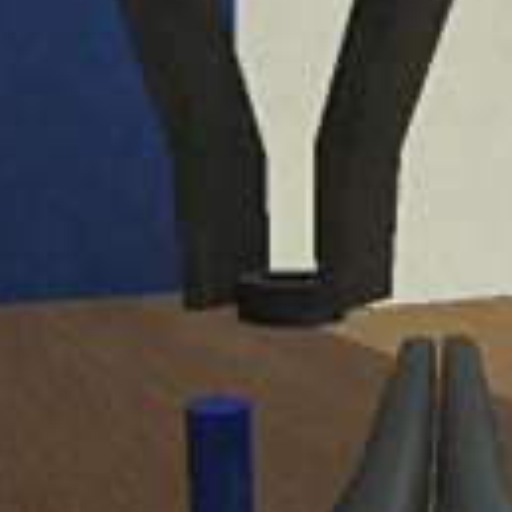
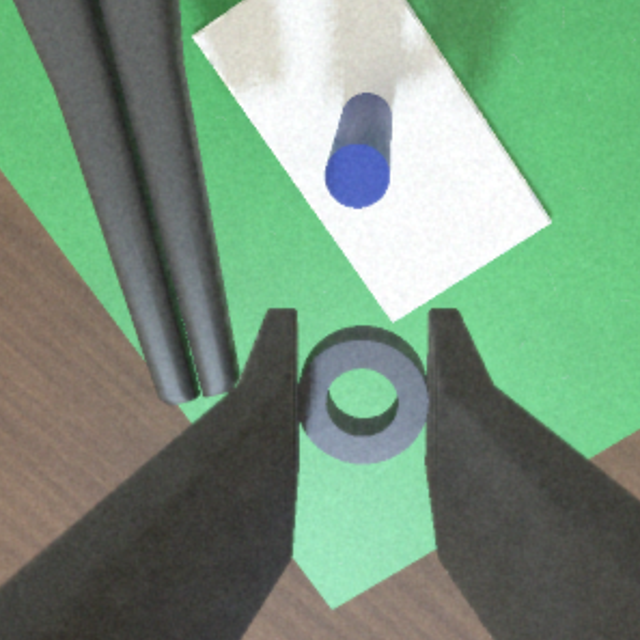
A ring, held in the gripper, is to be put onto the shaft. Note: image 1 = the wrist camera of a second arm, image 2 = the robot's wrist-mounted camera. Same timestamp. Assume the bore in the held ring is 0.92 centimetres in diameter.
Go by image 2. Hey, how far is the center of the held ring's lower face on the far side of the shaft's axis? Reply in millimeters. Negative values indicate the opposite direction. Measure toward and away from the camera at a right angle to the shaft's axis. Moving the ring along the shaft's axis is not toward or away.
26.4
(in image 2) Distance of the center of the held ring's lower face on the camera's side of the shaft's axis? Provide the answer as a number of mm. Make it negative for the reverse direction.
-26.4
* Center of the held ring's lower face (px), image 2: [363, 385]
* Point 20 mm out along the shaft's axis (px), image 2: [351, 211]
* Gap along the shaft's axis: 6.9 mm
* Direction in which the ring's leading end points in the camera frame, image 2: [0.04, -0.25, 0.97]
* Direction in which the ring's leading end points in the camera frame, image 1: [-0.01, 0.99, 0.15]
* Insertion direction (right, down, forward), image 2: [0.04, -0.25, 0.97]
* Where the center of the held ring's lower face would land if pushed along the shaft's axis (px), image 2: [364, 367]
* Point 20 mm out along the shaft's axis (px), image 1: [214, 251]
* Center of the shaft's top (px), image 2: [357, 176]
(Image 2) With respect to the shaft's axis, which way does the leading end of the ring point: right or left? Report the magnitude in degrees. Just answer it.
0°
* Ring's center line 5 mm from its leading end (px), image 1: [291, 285]
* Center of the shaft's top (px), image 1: [218, 405]
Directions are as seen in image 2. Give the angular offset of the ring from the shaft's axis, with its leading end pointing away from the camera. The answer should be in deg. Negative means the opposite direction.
0
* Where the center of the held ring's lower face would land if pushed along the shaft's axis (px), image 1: [292, 362]
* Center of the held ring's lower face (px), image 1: [291, 318]
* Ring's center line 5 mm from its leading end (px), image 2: [362, 399]
